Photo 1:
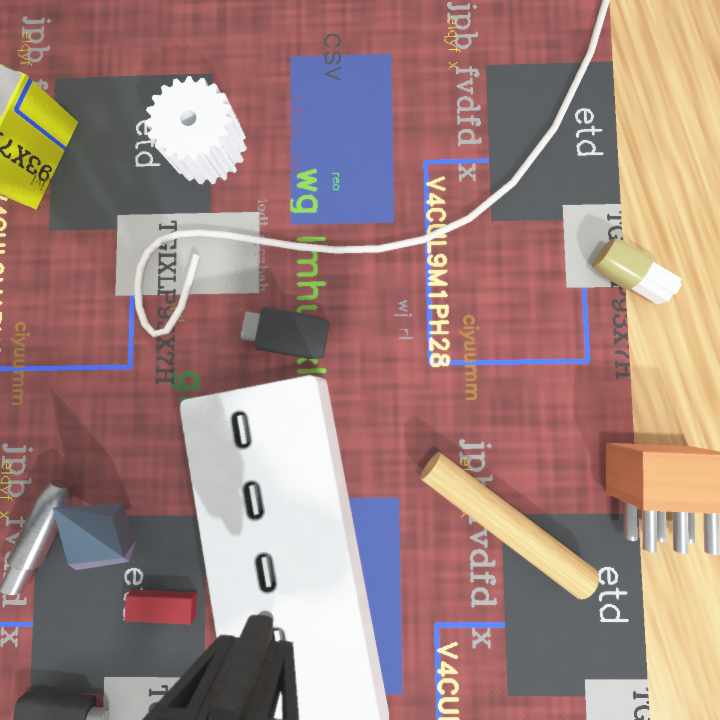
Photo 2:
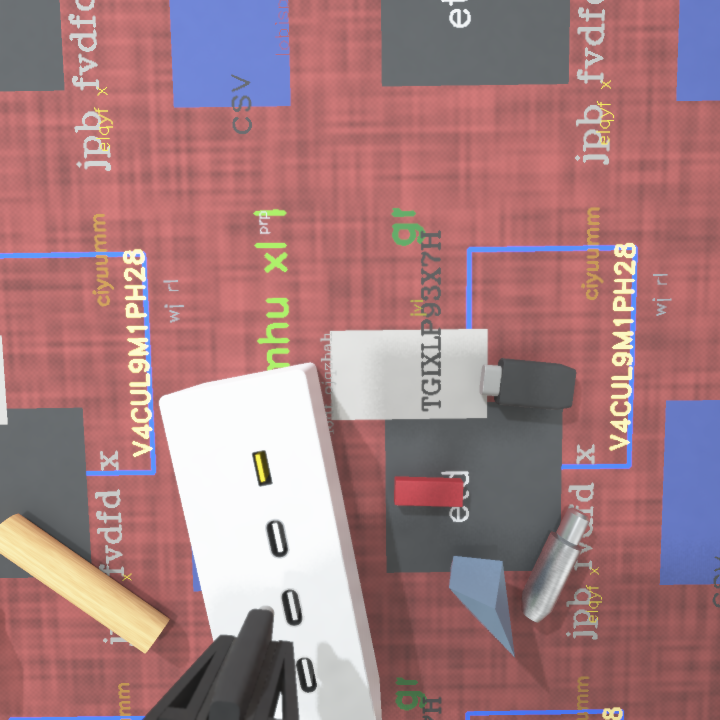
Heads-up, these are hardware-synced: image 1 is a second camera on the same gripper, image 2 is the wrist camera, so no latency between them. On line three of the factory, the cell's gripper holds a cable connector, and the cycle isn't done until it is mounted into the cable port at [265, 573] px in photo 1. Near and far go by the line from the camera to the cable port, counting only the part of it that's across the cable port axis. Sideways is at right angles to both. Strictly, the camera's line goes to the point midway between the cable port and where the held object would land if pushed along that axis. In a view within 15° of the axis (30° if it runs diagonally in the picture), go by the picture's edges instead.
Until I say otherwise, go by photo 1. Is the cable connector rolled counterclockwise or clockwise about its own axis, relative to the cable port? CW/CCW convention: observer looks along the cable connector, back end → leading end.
clockwise
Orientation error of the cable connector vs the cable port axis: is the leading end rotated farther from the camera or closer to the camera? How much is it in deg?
closer, 3 deg
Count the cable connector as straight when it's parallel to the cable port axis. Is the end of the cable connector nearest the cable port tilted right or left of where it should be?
left
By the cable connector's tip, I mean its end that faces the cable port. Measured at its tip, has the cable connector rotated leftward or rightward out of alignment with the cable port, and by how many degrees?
Leftward, 2°
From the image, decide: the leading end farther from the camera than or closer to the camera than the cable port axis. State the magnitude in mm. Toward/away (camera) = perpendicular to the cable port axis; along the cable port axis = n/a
farther, 5.3 mm
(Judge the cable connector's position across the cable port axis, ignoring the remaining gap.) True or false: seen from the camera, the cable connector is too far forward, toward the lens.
False
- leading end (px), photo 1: (264,631)
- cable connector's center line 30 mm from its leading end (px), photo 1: (233,715)
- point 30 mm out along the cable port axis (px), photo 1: (239,620)
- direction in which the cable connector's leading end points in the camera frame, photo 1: [0.01, 0.00, 1.00]
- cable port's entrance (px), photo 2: (292,607)
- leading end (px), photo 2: (264,625)
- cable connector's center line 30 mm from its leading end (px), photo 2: (233,708)
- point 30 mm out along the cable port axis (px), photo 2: (274,677)
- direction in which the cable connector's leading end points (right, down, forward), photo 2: [0.01, 0.00, 1.00]
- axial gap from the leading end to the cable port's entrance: 20.4 mm
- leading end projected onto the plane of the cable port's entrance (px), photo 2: (278,585)
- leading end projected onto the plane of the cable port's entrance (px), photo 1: (279,597)
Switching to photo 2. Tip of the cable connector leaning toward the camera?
No
